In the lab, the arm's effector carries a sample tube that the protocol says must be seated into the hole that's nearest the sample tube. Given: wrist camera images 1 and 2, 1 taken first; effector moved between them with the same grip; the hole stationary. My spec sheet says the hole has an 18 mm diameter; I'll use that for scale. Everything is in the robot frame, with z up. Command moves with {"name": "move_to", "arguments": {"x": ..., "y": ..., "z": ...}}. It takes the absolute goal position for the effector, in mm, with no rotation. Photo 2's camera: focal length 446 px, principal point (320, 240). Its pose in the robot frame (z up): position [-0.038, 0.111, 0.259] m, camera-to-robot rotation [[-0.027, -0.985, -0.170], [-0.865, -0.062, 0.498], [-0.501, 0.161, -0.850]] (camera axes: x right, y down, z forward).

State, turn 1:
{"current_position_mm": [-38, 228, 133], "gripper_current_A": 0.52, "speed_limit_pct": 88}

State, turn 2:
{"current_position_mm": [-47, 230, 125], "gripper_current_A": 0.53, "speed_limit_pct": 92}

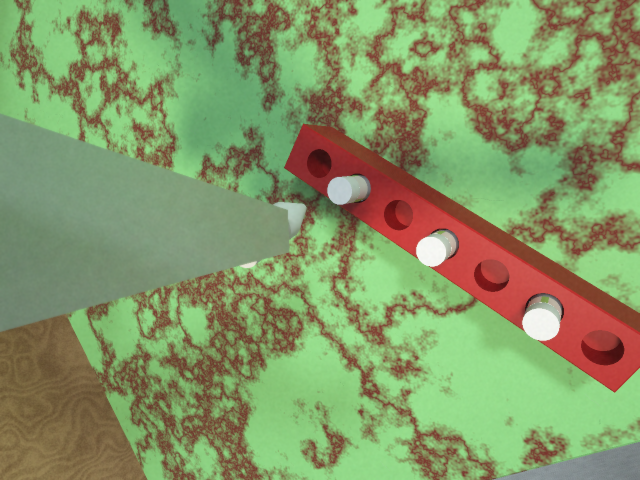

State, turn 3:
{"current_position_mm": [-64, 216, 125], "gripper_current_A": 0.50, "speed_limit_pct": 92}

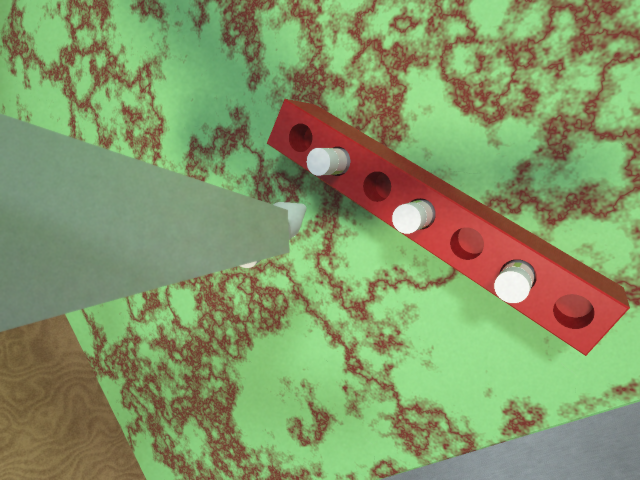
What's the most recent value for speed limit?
92%

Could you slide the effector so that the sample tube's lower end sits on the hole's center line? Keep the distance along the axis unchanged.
{"name": "move_to", "arguments": {"x": -60, "y": 217, "z": 125}}

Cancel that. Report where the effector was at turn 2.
[-47, 230, 125]
